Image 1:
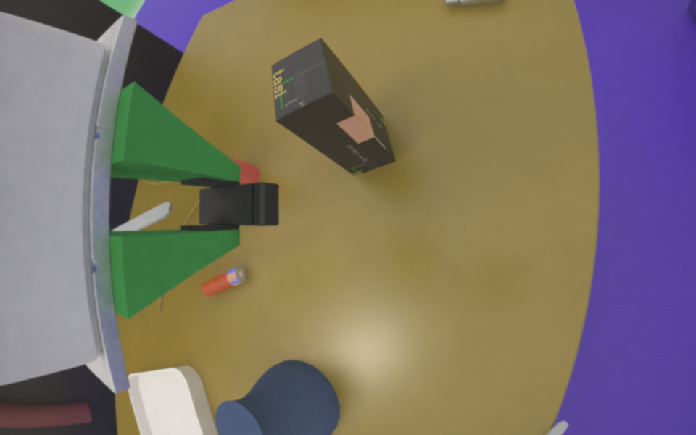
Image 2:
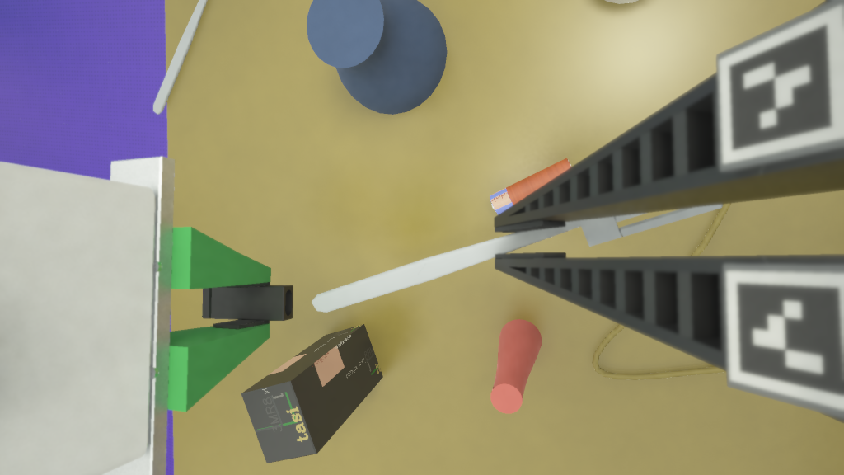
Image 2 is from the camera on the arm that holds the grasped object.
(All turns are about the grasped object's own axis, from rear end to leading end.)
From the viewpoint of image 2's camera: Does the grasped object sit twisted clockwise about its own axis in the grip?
No
